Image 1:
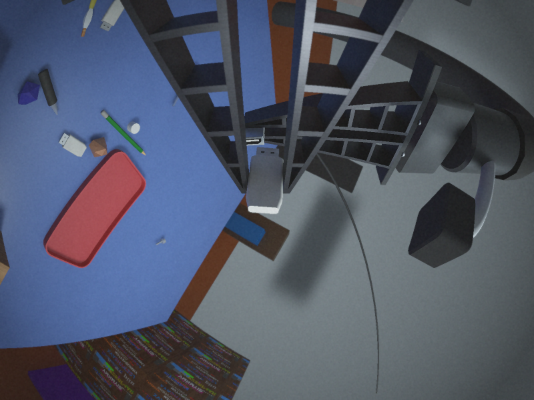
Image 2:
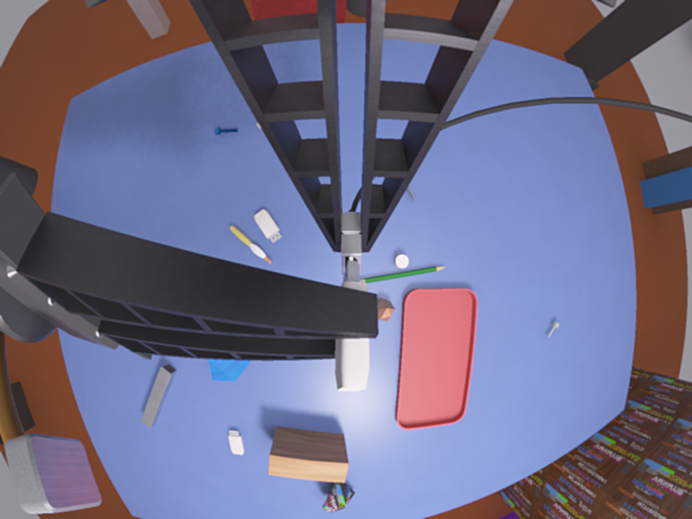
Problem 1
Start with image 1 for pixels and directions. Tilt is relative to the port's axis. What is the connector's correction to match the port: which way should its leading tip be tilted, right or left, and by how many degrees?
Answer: Left, 2 degrees
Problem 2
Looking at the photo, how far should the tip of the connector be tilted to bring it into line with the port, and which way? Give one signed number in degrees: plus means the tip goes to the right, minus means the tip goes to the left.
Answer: -2°
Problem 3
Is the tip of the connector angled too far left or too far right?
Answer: Too far right
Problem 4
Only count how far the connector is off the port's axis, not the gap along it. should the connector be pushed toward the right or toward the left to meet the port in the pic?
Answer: toward the left
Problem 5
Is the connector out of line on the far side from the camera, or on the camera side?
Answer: On the camera side, 2.0 mm.
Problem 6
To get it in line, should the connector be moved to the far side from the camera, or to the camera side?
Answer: To the far side from the camera, 2.0 mm.
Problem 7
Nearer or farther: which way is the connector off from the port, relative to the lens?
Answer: Nearer
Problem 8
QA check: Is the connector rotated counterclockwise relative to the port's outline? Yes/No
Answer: No
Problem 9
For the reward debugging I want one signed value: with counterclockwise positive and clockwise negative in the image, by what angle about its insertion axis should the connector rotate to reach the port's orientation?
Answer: 9°
